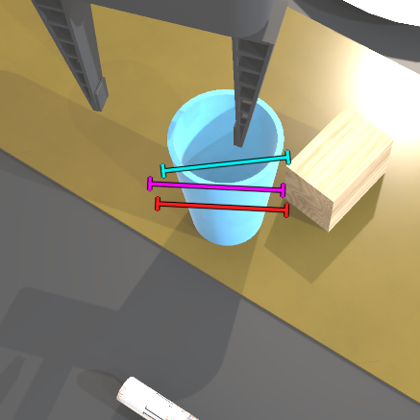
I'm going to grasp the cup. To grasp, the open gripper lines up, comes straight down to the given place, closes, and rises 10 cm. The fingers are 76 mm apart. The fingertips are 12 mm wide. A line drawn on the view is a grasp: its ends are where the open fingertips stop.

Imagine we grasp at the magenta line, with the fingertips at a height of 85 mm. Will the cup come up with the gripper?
No.
